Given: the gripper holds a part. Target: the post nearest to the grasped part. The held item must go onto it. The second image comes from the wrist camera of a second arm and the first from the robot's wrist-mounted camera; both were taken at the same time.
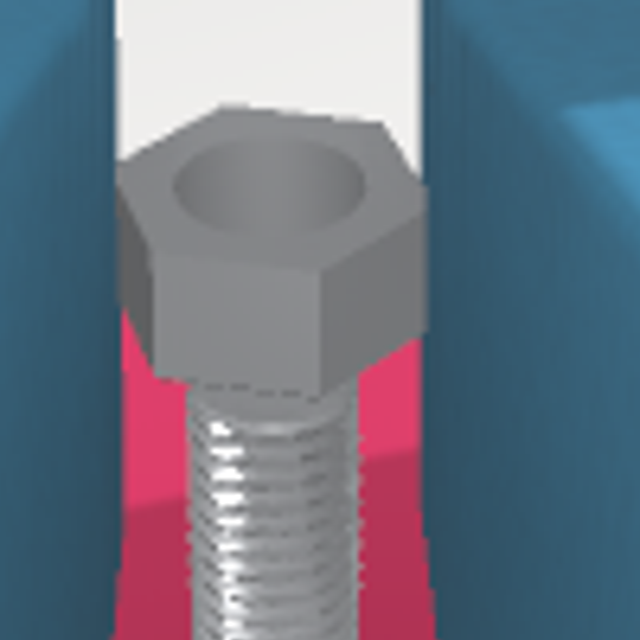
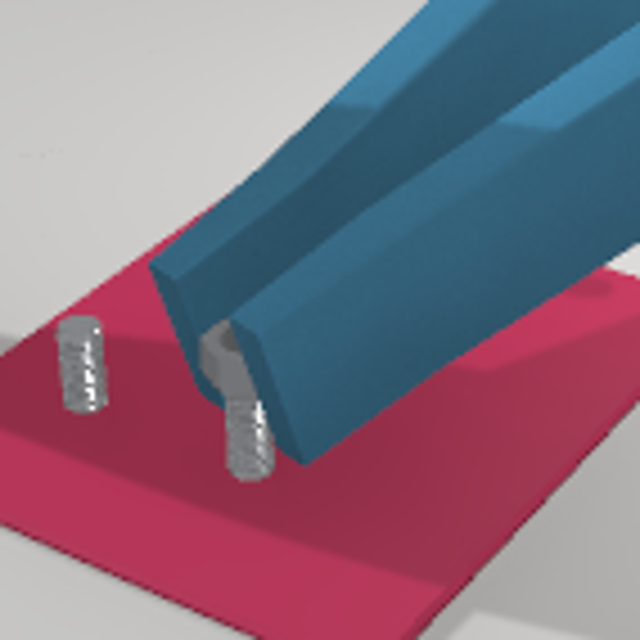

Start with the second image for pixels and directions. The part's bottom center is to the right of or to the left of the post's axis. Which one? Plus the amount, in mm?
0 mm
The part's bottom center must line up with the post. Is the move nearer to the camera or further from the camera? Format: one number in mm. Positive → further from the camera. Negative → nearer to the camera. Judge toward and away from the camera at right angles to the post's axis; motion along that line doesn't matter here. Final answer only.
0
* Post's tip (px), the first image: (272, 379)
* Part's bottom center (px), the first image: (271, 315)
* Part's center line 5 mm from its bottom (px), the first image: (270, 188)
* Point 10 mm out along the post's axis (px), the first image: (270, 125)
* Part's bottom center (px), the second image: (246, 373)
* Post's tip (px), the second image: (248, 390)
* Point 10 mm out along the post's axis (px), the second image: (245, 321)
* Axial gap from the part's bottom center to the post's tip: 3 mm
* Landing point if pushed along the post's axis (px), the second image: (247, 390)
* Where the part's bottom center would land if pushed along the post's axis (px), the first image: (272, 377)
